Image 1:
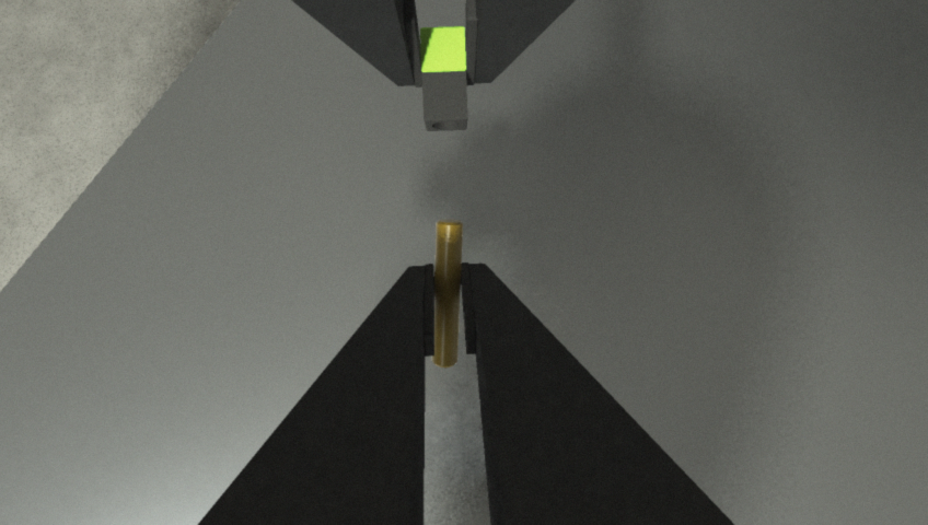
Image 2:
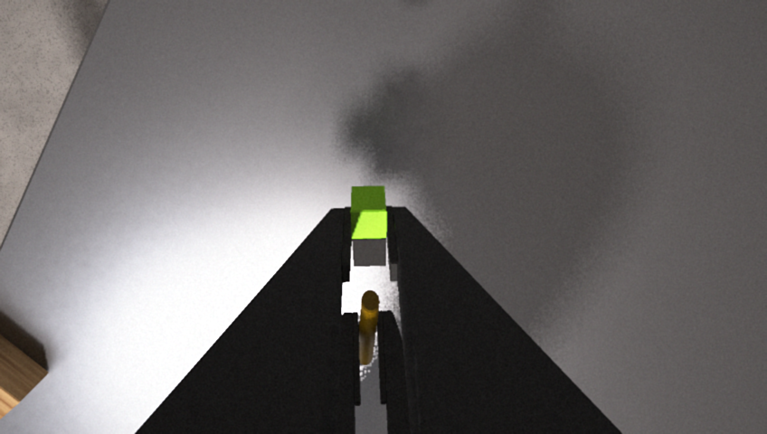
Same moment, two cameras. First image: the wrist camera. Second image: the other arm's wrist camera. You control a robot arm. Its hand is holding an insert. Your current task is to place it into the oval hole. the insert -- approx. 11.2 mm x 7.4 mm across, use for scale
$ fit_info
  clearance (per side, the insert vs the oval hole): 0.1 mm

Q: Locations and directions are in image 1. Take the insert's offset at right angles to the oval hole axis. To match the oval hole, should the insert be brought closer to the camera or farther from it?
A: Closer
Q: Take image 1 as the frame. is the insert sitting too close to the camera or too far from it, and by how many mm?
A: too far from the camera, 2.1 mm
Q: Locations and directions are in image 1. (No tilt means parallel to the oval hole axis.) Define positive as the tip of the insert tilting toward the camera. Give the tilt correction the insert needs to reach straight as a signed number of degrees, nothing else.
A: -8
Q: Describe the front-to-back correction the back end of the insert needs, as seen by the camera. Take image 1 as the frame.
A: Leaning toward the camera
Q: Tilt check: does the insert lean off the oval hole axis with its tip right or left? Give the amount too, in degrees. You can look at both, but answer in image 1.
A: 4° right
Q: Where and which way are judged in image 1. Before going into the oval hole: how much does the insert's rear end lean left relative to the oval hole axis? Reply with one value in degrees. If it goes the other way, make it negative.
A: 4
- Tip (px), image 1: x=449, y=220
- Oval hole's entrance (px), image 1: x=446, y=125
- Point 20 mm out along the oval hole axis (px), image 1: x=449, y=199
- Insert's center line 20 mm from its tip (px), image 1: x=447, y=291
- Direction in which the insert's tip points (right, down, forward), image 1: [0.04, -0.99, -0.17]
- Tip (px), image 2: x=370, y=300
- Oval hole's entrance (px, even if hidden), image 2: x=369, y=253
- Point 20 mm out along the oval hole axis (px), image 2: x=370, y=293
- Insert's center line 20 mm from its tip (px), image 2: x=367, y=328
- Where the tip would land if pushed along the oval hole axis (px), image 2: x=369, y=249
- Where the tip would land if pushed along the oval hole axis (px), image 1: x=446, y=127
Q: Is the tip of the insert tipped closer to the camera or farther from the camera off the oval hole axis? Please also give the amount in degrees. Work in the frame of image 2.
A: 8° closer
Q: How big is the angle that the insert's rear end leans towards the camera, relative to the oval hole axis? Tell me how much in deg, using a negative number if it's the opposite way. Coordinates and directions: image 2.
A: -8
